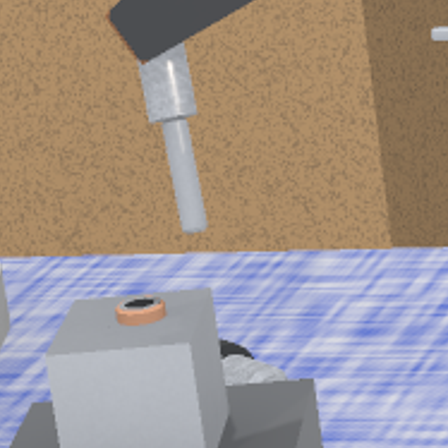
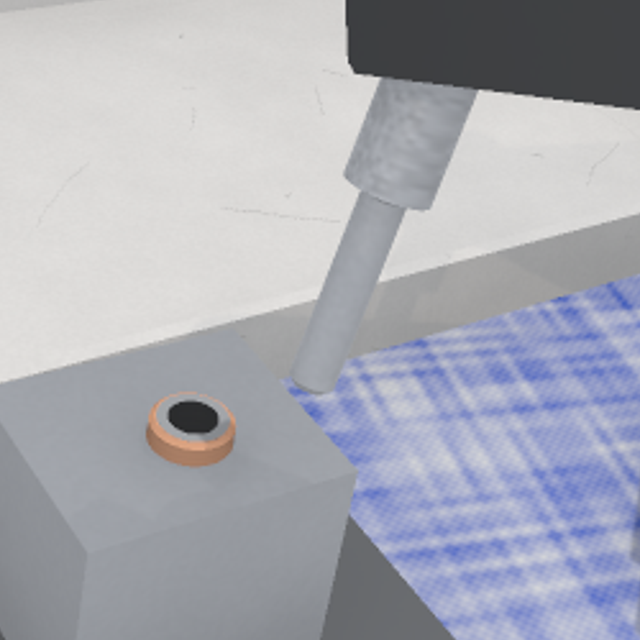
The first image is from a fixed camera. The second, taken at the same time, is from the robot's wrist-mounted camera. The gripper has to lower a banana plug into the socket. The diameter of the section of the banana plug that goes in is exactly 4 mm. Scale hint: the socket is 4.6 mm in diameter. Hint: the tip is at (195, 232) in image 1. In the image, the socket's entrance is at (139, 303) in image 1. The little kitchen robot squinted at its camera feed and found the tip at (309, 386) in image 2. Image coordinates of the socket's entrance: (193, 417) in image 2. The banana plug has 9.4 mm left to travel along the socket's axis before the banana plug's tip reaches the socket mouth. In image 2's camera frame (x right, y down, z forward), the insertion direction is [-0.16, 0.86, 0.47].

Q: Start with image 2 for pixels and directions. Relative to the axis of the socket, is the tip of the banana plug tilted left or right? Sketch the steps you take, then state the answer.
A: Tip at (309, 386)
20 mm back along its center line: (396, 167)
If it were straight, that would be at (350, 180)
The difference has a component of 45.4 px right
At about 12.74 px/mm, that's 45.4 / 12.74 = 3.6 mm
Its top leans asin(3.6 / 20) = 10° that way, so its tip points left
=> Left

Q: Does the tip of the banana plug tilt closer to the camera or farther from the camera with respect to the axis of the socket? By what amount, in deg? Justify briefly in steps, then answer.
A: If it were straight, the banana plug would be seen about 53° from end-on
It's seen about 69° from end-on
Its top leans 69 - 53 = 16° farther from the camera, so its tip points closer to the camera
=> 16 degrees closer

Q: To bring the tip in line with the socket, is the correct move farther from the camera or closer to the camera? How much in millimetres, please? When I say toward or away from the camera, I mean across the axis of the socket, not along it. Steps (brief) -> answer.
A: Image 2: tip at (309, 386), socket at (193, 417)
Image 1: tip at (195, 232), socket at (139, 303)
Let g be the gap along the axis, d the offset away from image 2's camera, and s the offset to the right in image 2
s ≈ 9.2 mm
In image 2 it looks 3.9 mm out along the axis: 0.78 g + 0.62 d - 0.02 s = 3.9
In image 1 it looks 10.2 mm across the axis (right is positive): -0.67 d + 0.75 s = 10.2
Solving: g = 9.2 mm, d = -4.9 mm
=> 4.9 mm farther
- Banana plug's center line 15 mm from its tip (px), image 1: (177, 137)
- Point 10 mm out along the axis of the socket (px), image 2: (208, 325)
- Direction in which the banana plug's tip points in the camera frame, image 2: [-0.35, 0.91, 0.22]
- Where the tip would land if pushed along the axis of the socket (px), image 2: (291, 473)
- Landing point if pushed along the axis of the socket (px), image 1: (204, 289)

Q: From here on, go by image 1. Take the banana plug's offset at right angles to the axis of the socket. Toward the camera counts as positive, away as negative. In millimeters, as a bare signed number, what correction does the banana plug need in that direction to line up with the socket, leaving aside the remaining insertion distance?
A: 2.5

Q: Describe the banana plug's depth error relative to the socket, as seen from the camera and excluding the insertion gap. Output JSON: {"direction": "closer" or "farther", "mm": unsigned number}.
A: {"direction": "farther", "mm": 2.5}
